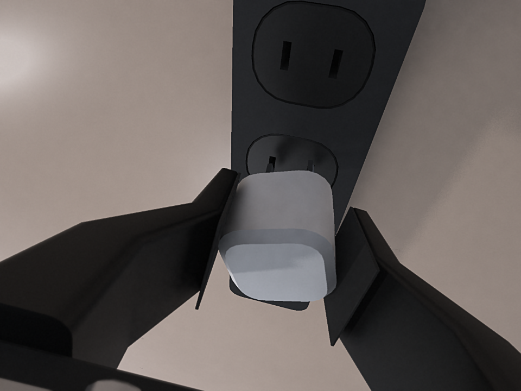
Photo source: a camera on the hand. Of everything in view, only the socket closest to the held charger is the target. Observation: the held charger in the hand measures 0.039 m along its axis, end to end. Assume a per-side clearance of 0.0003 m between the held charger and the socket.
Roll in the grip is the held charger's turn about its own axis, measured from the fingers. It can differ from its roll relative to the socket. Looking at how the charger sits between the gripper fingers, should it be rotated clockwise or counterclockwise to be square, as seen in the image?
Clockwise
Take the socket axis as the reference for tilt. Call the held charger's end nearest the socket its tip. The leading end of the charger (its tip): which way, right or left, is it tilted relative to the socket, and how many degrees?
Left, 4°
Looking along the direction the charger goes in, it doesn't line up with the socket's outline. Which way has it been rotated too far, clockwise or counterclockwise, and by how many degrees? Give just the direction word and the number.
counterclockwise 17
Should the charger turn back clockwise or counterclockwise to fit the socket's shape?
clockwise
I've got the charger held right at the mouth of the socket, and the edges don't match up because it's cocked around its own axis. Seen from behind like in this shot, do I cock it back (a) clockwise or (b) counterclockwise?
a
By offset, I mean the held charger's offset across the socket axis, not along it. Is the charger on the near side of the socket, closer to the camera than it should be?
Yes
